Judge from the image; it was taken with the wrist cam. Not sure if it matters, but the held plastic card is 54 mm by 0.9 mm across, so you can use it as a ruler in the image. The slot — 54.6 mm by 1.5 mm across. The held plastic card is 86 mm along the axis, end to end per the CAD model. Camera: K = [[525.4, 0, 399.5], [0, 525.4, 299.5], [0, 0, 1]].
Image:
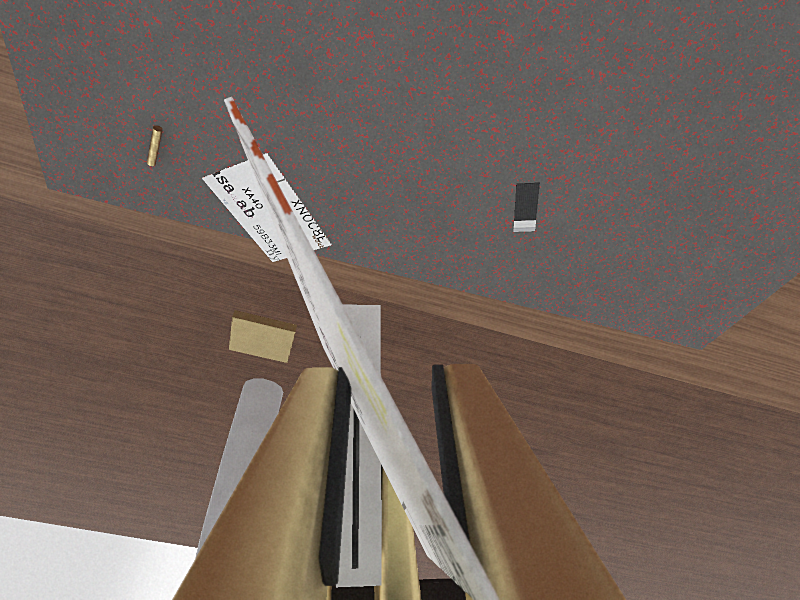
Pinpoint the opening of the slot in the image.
(356, 444)

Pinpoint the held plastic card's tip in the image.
(373, 443)

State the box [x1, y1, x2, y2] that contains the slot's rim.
[351, 338, 360, 564]

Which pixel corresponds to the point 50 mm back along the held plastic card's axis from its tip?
(361, 396)

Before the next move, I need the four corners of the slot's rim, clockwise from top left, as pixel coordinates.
(354, 338), (360, 339), (358, 564), (351, 564)

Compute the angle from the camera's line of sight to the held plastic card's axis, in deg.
8 degrees

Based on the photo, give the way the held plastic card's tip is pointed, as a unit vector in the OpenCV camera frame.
[-0.01, 0.39, 0.92]

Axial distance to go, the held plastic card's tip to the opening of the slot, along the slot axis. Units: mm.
Can't tell exactly from nearly end-on: roughly 0 to 8 mm. A side view would help.

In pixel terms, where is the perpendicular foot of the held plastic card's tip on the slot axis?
(356, 444)

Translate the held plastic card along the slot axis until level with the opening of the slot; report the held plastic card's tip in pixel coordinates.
(372, 444)

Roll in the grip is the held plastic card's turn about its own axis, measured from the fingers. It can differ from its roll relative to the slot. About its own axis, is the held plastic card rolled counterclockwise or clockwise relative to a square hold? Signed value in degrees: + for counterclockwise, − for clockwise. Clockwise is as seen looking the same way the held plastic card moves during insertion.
26

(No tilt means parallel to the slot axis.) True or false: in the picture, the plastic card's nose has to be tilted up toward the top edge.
True

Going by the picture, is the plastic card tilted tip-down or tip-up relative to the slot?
tip-down

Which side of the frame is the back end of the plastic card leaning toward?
Left

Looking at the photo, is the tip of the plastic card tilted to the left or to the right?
To the right.

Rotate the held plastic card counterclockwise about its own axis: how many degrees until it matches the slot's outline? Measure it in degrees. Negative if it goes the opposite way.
-27

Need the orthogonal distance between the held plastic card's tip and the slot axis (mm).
4.0 mm
